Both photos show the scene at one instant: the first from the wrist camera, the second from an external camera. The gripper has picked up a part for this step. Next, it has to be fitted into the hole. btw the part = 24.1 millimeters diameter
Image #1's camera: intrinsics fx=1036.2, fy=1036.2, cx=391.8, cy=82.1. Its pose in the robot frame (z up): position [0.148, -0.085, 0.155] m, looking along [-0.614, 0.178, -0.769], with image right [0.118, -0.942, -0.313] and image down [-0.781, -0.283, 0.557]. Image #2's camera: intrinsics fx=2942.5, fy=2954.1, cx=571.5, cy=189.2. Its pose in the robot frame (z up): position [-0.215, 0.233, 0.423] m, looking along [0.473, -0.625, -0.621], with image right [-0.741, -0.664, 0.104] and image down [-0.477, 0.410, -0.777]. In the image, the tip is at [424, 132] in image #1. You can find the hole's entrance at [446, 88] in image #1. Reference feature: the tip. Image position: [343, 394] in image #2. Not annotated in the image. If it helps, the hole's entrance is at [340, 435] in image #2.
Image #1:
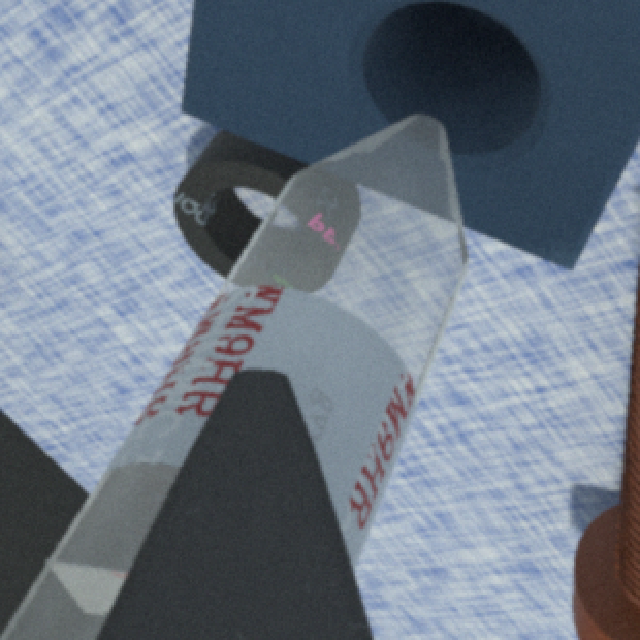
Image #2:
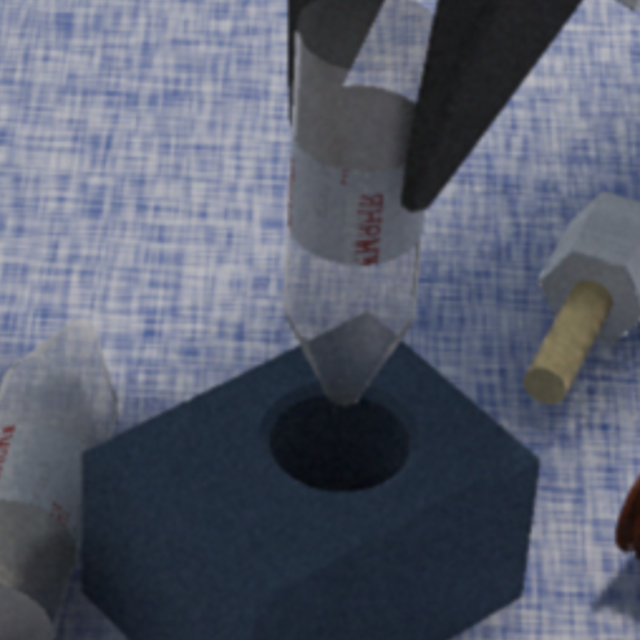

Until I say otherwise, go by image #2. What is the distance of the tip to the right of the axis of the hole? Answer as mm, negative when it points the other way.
0
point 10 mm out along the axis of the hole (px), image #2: [343, 396]
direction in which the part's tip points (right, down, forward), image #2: [-0.10, 0.77, 0.63]
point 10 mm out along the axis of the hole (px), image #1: [425, 130]
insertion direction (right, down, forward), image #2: [-0.10, 0.78, 0.62]
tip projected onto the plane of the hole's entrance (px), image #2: [340, 435]
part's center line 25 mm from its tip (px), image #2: [350, 292]
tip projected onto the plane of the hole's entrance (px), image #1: [445, 88]
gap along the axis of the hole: 10 mm
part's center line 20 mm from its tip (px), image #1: [375, 230]

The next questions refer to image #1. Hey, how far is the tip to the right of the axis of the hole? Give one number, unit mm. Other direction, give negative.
0
